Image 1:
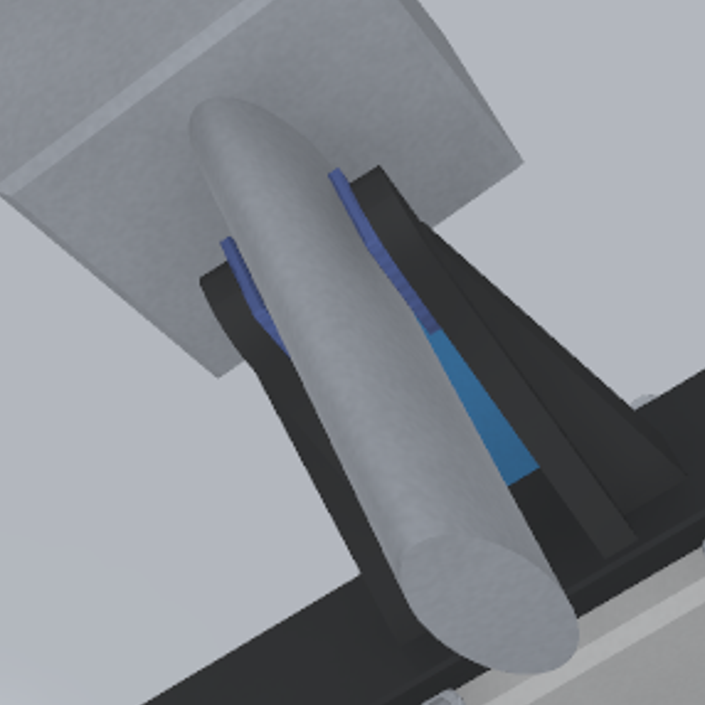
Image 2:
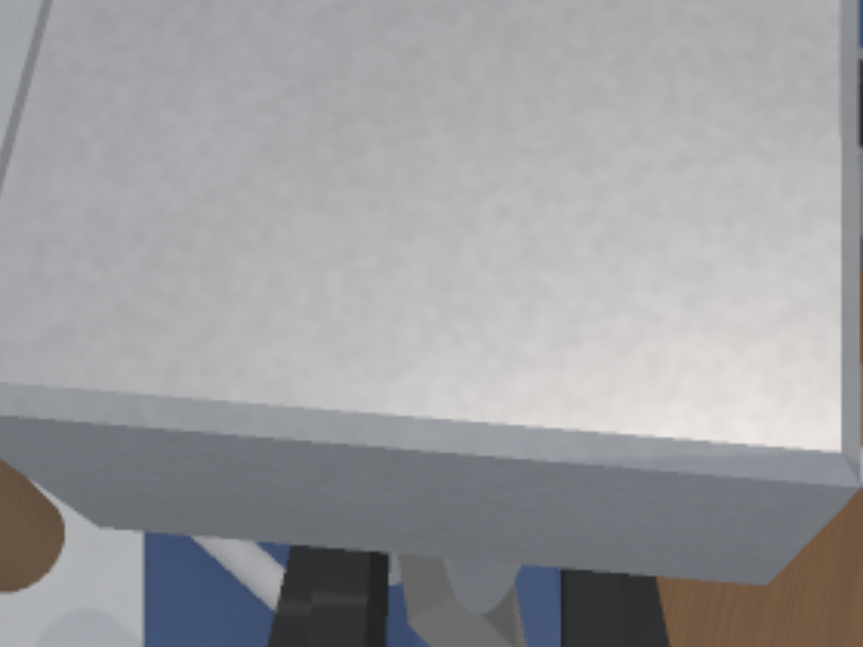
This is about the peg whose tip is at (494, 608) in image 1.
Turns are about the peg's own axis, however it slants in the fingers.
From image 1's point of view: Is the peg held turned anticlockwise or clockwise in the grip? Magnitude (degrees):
anticlockwise, 5°

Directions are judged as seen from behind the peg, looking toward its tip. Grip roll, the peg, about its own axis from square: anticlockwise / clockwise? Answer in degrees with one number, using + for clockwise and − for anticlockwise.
5

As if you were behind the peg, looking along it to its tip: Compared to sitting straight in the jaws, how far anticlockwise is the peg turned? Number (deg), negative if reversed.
-5

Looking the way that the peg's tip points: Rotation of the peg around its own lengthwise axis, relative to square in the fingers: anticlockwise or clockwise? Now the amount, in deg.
clockwise, 5°
